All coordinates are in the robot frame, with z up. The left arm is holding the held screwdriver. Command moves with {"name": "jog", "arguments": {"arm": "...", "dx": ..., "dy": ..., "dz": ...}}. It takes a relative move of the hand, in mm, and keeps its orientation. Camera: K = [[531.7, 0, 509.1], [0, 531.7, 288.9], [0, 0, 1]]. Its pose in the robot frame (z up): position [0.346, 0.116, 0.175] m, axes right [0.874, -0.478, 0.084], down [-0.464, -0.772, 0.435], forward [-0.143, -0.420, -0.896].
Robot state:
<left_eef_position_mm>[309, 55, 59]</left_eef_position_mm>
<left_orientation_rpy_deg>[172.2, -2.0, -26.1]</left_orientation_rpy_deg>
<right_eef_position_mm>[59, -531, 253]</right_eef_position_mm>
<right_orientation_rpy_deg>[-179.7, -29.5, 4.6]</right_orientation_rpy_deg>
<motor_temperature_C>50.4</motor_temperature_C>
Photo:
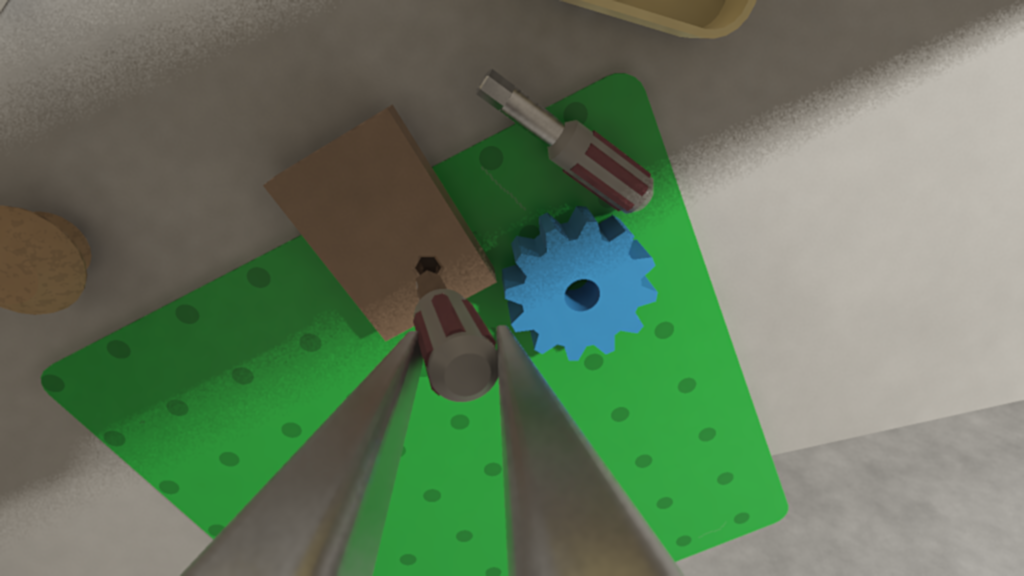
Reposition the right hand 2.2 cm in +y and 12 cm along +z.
{"name": "jog", "arguments": {"arm": "right", "dx": 0, "dy": 22, "dz": 120}}
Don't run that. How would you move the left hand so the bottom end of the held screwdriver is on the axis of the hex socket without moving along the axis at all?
{"name": "jog", "arguments": {"arm": "left", "dx": -2, "dy": -2, "dz": 0}}
